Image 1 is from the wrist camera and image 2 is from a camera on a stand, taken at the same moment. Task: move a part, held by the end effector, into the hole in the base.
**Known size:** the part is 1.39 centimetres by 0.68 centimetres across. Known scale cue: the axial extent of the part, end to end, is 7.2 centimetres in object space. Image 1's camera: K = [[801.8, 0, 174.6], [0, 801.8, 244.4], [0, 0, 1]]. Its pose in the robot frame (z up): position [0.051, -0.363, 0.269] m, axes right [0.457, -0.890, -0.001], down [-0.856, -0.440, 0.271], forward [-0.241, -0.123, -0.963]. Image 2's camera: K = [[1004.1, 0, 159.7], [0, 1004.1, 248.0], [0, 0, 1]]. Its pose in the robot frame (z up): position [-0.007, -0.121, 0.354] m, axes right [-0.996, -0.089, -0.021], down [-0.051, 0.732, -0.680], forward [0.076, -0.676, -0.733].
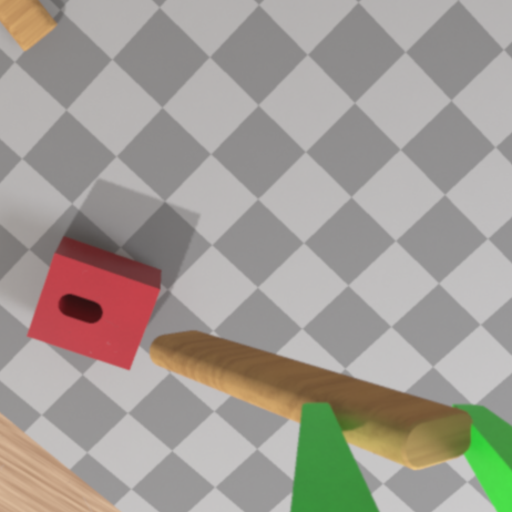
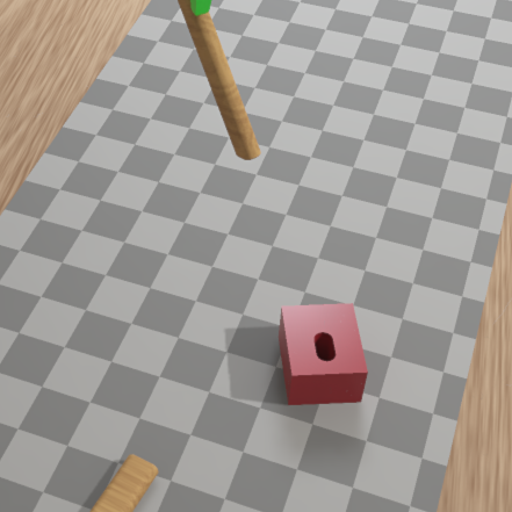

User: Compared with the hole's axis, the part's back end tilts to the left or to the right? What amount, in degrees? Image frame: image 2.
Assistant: 24° left
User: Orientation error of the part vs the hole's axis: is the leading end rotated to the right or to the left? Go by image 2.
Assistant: right
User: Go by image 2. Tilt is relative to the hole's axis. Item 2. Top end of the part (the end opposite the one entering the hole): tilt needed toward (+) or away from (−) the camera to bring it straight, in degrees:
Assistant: 21°
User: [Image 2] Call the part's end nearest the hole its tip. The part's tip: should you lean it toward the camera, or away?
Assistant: away
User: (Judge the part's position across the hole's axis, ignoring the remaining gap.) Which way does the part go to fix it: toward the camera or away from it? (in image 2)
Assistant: Toward the camera, 14.4 mm.
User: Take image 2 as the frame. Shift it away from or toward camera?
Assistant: Toward
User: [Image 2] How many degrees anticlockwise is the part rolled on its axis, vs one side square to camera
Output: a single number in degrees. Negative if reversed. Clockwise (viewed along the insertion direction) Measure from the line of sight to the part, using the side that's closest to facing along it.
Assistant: +15
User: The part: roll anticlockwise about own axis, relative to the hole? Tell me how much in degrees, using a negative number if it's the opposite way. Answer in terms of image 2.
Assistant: +19
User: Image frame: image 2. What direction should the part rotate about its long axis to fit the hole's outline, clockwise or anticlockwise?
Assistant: clockwise
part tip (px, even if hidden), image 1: (177, 347)
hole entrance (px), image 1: (80, 308)
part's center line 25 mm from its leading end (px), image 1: (243, 370)
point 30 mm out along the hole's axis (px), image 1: (68, 344)
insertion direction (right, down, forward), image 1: [0.00, -0.27, 0.96]
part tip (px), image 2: (248, 154)
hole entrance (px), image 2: (324, 346)
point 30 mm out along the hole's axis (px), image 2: (332, 299)
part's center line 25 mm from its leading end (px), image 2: (225, 91)
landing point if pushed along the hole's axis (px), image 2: (239, 309)
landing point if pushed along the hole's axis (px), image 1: (176, 238)
